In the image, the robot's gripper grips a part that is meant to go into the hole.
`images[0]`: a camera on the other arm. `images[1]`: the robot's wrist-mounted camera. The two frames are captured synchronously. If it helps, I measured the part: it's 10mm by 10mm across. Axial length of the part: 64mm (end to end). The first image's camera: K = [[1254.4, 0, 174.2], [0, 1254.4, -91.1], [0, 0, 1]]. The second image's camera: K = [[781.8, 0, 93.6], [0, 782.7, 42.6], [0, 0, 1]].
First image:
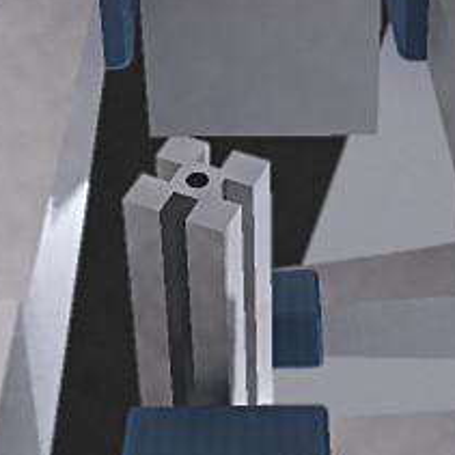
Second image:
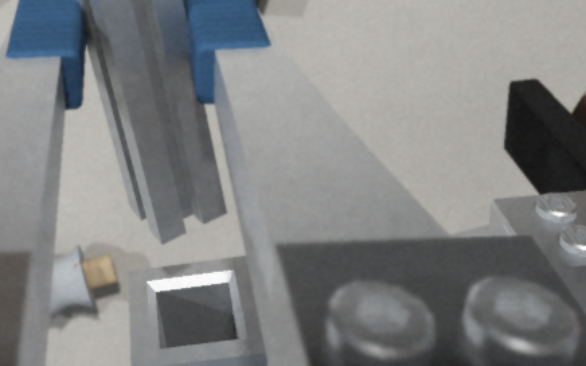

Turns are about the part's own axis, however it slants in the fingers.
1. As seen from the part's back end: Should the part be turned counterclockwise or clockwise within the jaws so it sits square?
clockwise
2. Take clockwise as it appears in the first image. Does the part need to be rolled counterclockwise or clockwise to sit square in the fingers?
counterclockwise
